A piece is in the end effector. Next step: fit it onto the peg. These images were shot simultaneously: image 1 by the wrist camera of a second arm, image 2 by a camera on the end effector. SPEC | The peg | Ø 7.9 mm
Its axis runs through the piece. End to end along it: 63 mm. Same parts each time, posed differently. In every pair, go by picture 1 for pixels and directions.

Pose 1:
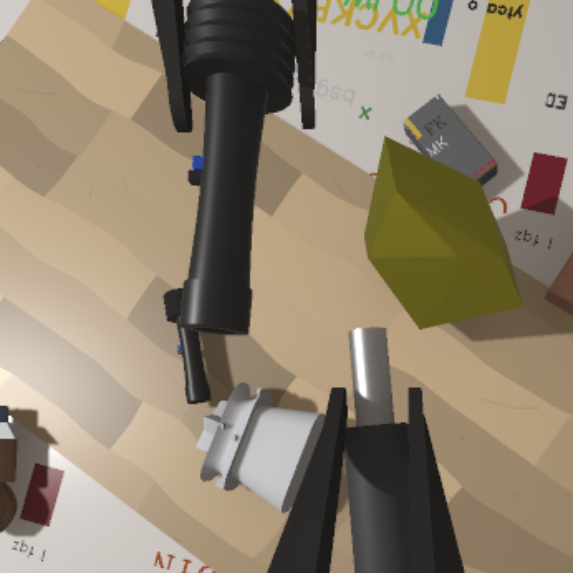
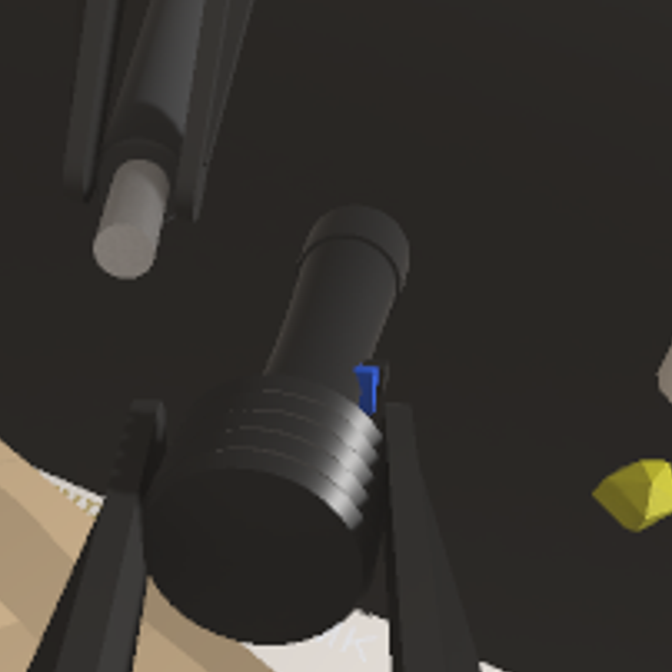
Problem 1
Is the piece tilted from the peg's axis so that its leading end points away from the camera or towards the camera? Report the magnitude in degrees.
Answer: away, 3°
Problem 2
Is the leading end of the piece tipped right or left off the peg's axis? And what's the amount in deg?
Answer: left, 10°
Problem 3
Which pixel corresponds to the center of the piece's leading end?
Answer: (214, 330)
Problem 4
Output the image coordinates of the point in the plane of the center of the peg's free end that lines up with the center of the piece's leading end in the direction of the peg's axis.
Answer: (215, 340)

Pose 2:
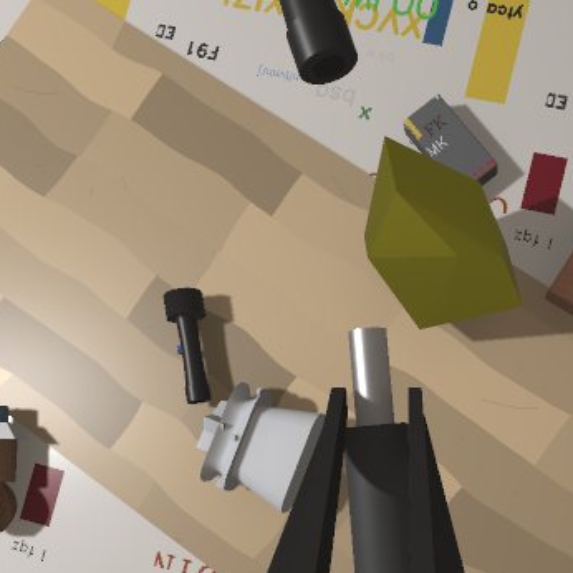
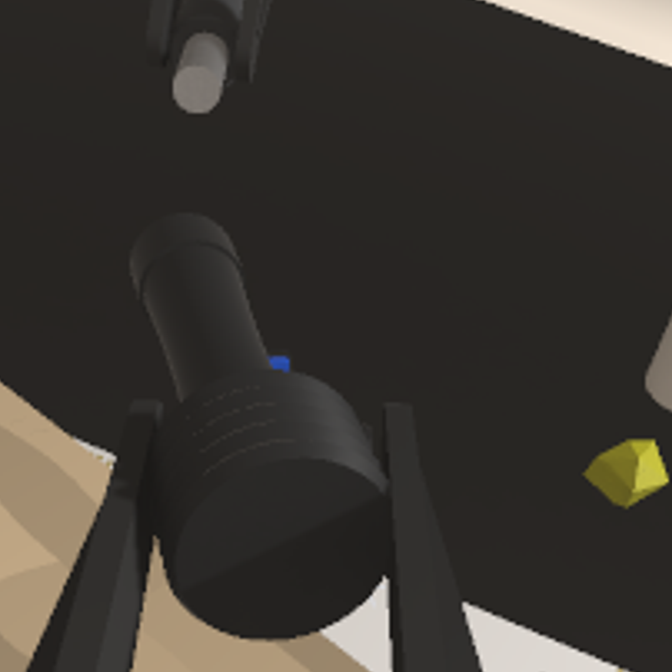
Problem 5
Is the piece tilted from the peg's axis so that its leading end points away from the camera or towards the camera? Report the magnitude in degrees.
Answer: away, 1°
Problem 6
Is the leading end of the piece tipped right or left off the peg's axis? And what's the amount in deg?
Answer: right, 14°
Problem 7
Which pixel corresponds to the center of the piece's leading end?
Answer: (329, 67)
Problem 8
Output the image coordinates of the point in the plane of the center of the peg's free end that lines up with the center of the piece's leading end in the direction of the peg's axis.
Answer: (352, 334)

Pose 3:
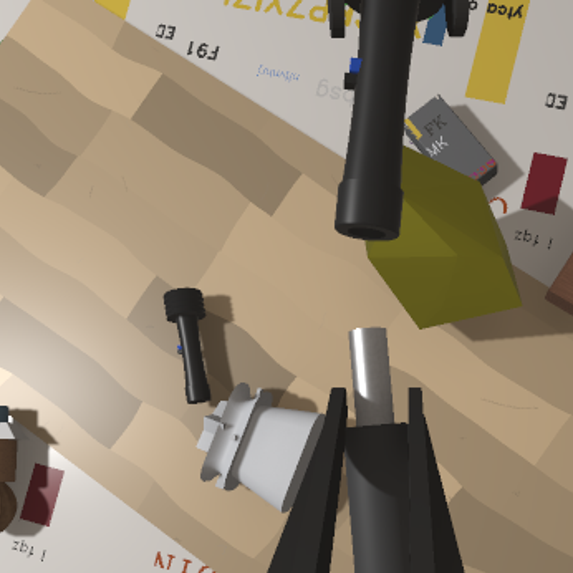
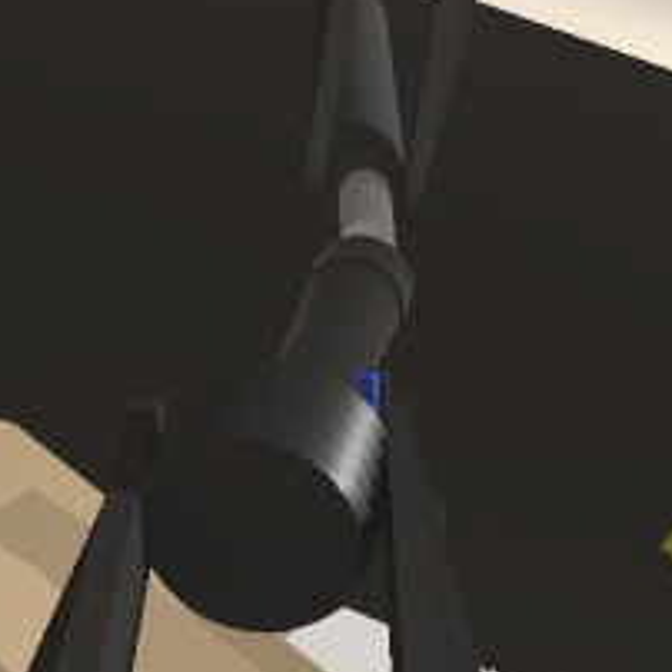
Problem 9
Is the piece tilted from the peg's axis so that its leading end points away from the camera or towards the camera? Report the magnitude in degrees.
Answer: away, 3°
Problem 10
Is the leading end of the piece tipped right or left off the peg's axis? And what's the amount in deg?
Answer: left, 11°
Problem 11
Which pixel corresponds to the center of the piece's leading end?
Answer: (366, 233)
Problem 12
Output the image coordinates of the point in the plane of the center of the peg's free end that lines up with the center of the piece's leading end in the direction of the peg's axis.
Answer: (375, 327)

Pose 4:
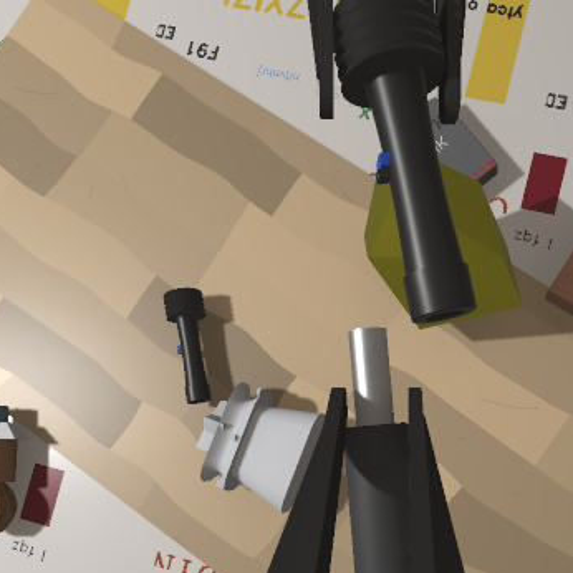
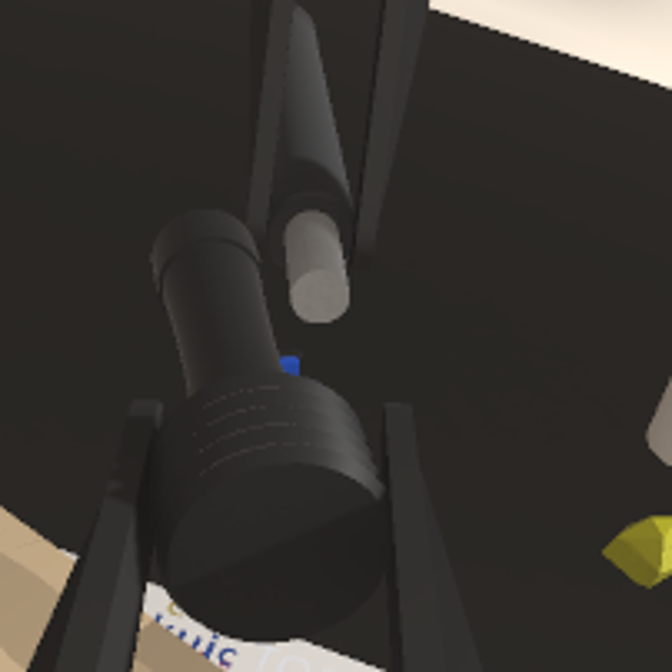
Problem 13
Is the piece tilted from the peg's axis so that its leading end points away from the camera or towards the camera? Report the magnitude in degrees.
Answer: away, 1°
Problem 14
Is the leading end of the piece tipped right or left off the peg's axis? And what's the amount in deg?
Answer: right, 7°
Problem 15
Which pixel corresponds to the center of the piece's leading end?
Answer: (444, 315)
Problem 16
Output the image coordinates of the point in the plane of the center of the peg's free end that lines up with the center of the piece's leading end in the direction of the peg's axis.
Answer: (444, 320)

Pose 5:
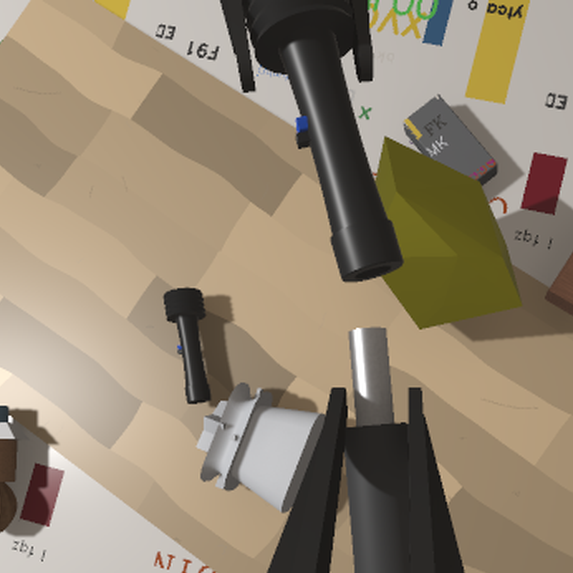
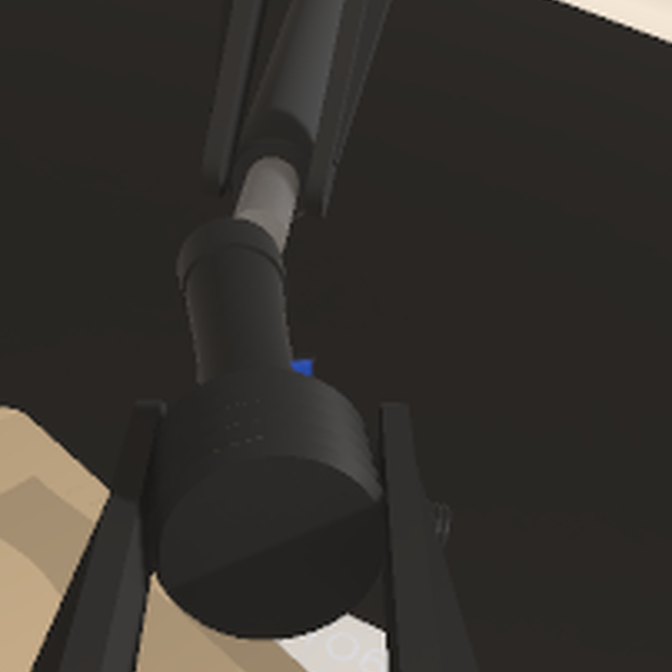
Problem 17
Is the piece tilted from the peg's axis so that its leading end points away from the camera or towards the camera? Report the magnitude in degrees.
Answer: away, 2°
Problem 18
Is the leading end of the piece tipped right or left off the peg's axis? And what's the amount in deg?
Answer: right, 11°
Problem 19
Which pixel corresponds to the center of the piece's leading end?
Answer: (373, 272)
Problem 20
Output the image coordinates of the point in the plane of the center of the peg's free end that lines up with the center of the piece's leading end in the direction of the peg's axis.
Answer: (378, 329)
